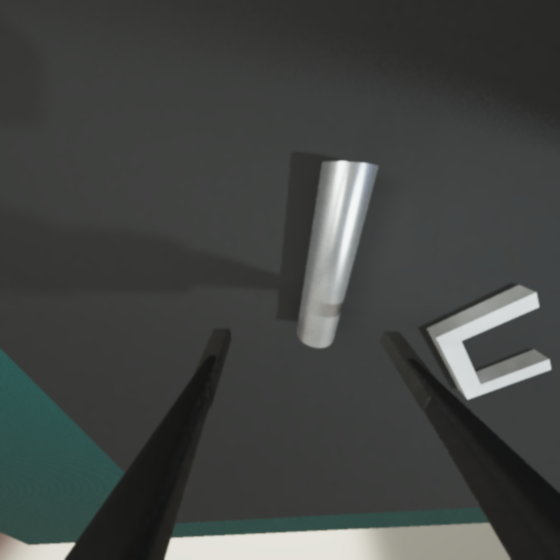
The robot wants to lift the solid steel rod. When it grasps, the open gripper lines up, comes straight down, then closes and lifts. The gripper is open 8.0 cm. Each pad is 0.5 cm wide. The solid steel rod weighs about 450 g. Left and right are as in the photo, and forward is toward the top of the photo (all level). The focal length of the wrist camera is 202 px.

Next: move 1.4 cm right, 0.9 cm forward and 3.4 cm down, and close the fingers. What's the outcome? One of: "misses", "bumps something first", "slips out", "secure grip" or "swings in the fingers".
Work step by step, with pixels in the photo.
Open fingertips: [261, 287] and [382, 290]
Their height above the table: 0.9 cm
Way in: clear.
The fingers overlap it by 1.7 cm from their tips.
Width at the pads: 2.6 cm
Once gripped, the pads press on it head-on.
Weight: about 450 g
Center of mass: [328, 265], 1.8 cm horizontally from the middle of where it's gripped
The pads can hold that.
Answer: secure grip

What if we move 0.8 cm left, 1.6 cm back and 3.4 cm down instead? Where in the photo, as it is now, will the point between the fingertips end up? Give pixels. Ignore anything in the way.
[288, 319]

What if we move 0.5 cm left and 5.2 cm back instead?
[294, 397]
